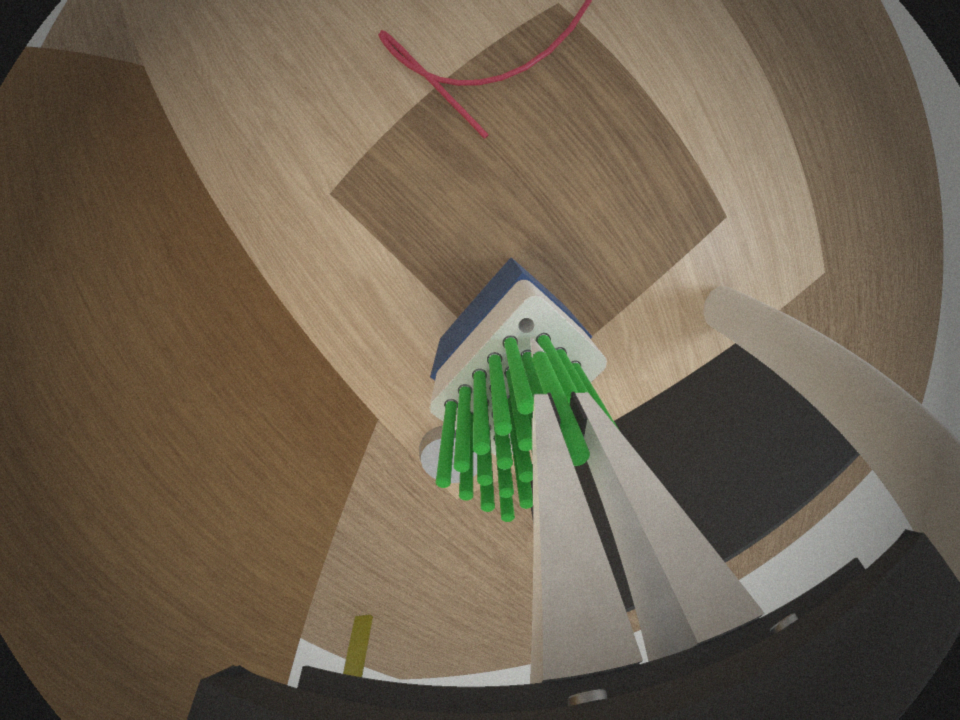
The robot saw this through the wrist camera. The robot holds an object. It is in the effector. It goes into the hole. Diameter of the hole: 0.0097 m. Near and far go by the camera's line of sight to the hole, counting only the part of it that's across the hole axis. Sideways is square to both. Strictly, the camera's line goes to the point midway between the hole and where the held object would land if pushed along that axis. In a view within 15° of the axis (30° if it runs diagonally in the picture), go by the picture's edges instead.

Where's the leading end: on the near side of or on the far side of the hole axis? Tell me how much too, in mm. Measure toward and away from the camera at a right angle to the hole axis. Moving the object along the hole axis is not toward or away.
far side, 1 mm
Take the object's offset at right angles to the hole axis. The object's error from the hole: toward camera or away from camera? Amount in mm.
Away from camera, 1 mm.
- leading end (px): x=531, y=338
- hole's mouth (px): x=526, y=325
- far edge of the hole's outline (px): x=529, y=332
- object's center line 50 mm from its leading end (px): x=549, y=381
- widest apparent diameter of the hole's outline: 16 px
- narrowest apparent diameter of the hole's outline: 15 px
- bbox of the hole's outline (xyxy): [518, 317, 534, 333]
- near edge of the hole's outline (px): x=523, y=318
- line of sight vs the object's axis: 23°
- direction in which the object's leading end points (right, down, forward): [-0.01, -0.42, 0.91]
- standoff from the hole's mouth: 19 mm
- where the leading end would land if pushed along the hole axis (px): x=526, y=327
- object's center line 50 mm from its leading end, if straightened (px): x=549, y=381
